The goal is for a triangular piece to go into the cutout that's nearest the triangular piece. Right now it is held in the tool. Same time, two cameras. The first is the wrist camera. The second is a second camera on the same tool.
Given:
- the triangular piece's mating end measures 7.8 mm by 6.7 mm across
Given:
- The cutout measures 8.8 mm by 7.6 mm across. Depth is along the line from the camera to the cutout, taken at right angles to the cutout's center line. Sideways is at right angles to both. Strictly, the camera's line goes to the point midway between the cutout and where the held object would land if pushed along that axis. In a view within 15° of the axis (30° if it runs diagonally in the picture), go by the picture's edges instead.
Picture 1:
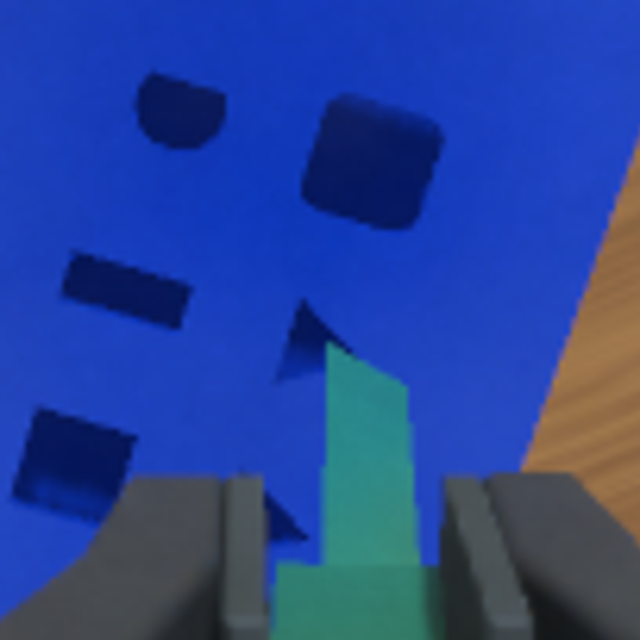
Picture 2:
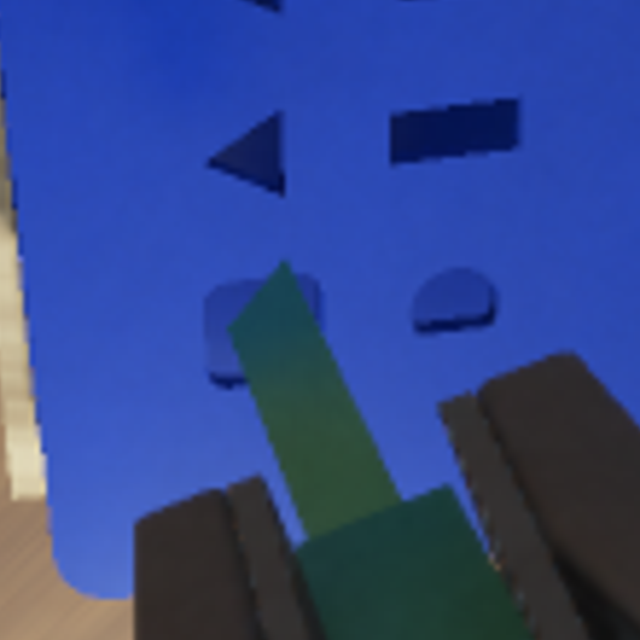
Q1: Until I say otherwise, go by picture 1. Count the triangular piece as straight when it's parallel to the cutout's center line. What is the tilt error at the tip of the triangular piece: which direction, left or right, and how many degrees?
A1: Right, 2°

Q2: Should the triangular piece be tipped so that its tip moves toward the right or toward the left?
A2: Its tip should move toward the left.

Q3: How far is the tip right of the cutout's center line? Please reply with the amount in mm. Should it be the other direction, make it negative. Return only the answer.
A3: 2.7

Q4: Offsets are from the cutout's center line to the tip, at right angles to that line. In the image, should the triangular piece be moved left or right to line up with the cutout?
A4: Left

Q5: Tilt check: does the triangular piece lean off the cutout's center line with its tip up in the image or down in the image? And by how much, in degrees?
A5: 6° up

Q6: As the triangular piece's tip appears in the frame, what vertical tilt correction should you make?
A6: Tip tilted down

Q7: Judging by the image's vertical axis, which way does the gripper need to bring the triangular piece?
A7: Down

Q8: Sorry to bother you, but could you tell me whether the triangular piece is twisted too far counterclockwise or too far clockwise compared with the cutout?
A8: Counterclockwise
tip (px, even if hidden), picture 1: x=353, y=384
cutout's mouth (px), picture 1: x=312, y=348
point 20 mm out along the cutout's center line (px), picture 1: x=318, y=391
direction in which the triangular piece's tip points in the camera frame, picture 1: [0.08, -0.39, 0.91]
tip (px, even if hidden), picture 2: x=275, y=306
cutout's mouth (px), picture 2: x=255, y=157
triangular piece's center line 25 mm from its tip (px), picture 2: x=323, y=413
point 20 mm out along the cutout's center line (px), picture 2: x=287, y=243
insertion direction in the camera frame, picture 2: [0.00, -0.56, 0.83]
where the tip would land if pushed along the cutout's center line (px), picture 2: x=235, y=186
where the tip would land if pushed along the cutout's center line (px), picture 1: x=341, y=327

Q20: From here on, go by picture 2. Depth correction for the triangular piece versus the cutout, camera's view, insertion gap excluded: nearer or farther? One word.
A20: nearer

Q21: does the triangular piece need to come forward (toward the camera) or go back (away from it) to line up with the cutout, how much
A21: forward, 2.1 mm
